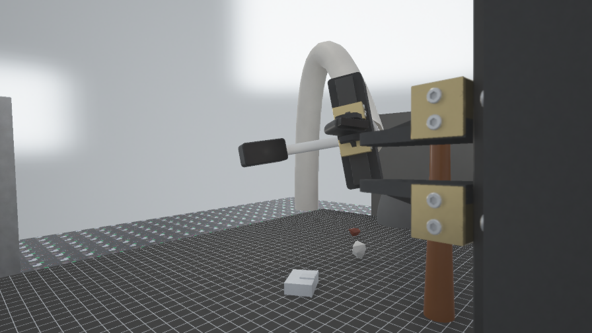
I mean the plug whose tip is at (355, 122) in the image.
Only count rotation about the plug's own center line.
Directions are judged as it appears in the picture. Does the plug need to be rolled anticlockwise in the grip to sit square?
yes
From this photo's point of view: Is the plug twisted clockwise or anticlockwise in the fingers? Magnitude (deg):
15.5 degrees clockwise
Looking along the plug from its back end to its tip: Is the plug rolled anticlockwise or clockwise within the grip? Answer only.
anticlockwise
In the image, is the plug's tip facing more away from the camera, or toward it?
toward
